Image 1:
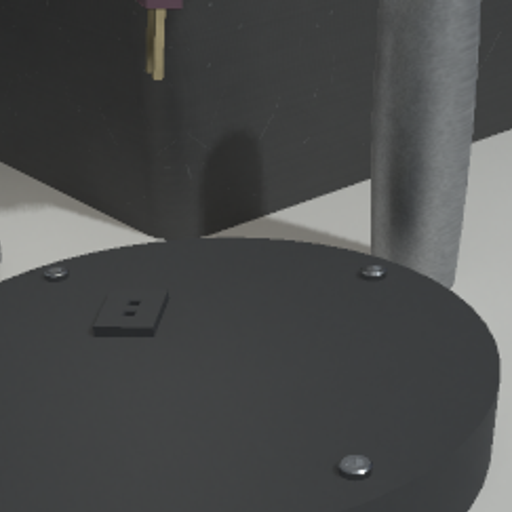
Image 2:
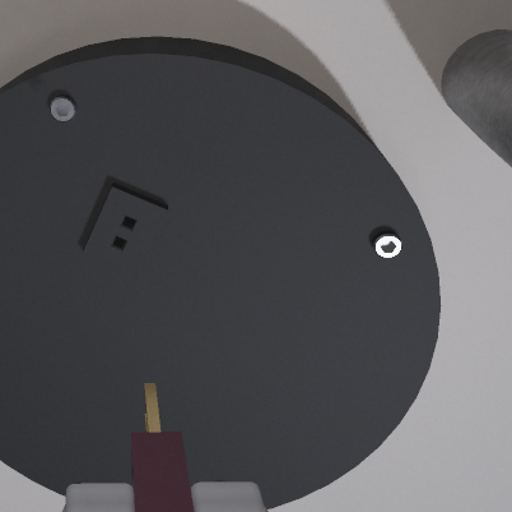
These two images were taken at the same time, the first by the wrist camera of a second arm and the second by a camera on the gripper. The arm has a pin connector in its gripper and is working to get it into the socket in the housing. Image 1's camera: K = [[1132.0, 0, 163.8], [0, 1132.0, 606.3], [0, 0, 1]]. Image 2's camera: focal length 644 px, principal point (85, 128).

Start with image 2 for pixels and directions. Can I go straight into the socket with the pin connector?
No. Swing the pin connector's back end 7° left and 2° farther from the camera, pivoting on its tip. Roll it 23° clockwise, as seen from its back end. Move the pin connector 8.2 mm left and 1.9 mm closer to the camera. Then guide it straight in.

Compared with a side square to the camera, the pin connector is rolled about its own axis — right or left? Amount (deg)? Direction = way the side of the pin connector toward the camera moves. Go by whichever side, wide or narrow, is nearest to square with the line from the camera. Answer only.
4° right

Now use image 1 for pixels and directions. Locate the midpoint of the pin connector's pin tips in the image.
(154, 75)

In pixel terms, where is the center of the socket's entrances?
(131, 307)

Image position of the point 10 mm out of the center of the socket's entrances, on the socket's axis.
(126, 259)

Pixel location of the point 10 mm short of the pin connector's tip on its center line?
(156, 11)

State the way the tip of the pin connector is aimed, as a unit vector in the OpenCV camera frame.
[-0.04, 0.80, 0.60]

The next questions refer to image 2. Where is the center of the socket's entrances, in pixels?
(123, 233)

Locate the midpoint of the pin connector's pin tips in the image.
(150, 402)

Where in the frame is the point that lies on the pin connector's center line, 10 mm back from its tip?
(155, 459)

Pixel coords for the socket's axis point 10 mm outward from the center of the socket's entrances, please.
(118, 258)

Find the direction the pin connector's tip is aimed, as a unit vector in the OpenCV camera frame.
[0.03, -0.30, 0.95]

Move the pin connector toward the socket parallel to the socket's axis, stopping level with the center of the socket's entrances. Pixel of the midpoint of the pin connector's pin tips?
(163, 248)

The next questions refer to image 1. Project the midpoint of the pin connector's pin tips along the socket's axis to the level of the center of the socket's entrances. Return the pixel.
(173, 306)

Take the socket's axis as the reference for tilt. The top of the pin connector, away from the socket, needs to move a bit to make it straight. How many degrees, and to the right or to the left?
7° to the left

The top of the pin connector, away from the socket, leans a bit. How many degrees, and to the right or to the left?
7° to the right
